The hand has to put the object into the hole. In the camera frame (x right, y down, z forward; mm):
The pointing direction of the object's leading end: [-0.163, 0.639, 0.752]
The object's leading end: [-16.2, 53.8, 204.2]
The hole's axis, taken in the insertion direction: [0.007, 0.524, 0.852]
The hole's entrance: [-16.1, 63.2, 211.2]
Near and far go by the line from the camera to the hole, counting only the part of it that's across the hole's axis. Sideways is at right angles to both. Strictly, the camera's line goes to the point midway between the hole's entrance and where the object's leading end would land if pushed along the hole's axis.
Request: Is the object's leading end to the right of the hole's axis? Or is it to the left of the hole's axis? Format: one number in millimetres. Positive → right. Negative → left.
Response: 1.2

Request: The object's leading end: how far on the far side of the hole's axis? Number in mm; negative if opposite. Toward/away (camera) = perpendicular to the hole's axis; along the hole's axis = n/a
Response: 4.2

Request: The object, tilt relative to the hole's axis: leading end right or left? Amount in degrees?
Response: 12° left

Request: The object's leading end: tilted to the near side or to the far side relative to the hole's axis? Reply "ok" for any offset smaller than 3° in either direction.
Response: Near side
